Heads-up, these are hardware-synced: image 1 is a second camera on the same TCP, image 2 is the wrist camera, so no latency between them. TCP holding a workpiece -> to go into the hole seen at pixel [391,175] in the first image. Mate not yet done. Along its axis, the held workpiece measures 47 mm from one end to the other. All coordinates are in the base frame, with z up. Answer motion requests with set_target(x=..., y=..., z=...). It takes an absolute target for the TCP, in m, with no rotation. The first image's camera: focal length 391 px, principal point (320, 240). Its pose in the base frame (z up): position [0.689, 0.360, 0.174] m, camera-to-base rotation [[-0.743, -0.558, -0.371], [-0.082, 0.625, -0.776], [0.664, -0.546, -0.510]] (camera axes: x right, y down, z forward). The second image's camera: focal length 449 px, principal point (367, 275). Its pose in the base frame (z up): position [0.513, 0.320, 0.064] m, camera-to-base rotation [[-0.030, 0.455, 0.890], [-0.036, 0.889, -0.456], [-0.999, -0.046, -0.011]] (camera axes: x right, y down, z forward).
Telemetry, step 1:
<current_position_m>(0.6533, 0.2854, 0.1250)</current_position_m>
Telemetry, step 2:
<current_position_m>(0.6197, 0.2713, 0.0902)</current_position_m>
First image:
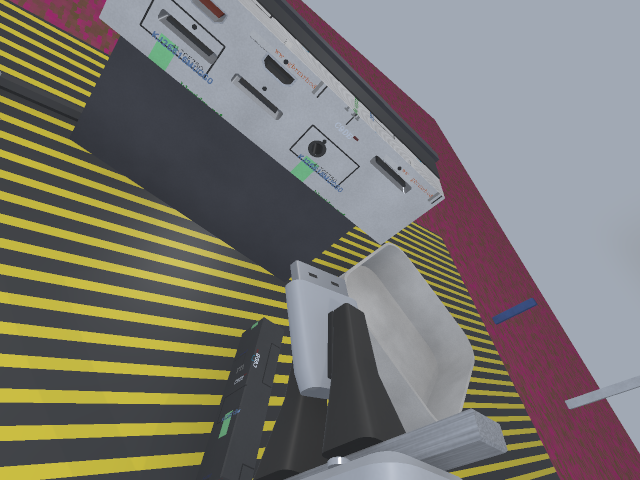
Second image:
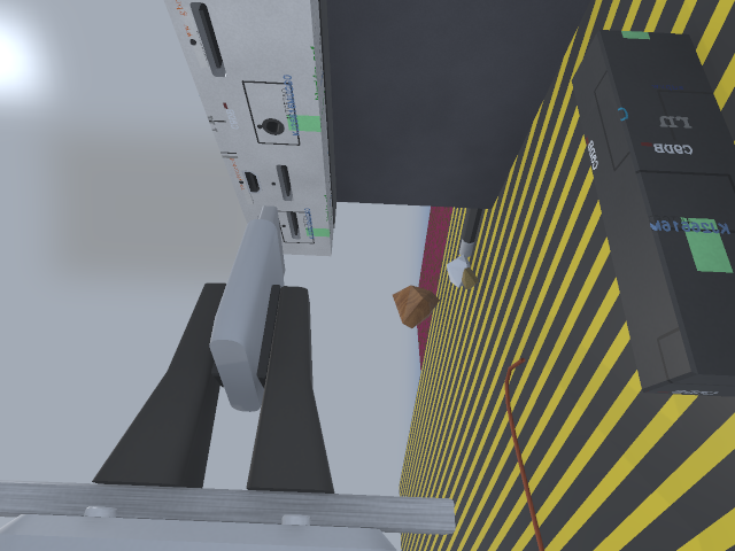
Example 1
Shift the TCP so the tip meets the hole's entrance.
set_target(x=0.6026, y=0.2081, z=0.1167)
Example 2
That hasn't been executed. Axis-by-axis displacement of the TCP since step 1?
(-0.0336, -0.0141, -0.0348)
